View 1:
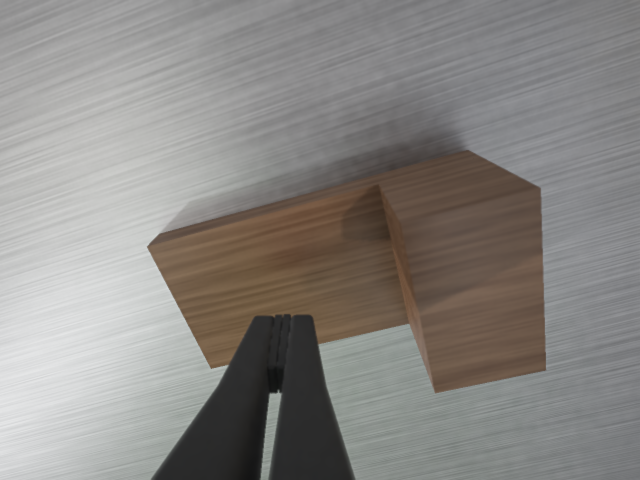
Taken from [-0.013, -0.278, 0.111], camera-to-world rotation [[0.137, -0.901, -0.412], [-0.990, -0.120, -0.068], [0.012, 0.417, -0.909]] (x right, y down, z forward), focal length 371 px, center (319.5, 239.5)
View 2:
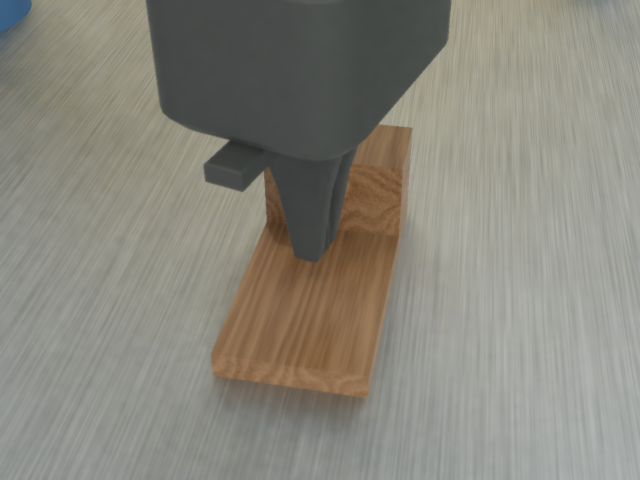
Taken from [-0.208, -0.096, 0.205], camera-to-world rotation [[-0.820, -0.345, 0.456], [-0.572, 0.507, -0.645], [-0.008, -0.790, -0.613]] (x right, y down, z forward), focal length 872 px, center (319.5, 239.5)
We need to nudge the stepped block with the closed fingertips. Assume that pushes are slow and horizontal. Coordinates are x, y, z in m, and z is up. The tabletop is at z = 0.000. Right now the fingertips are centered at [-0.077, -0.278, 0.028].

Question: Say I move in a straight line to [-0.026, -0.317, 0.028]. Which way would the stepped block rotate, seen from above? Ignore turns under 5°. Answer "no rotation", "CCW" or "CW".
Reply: CW

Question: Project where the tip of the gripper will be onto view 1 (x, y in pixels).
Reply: [482, 159]
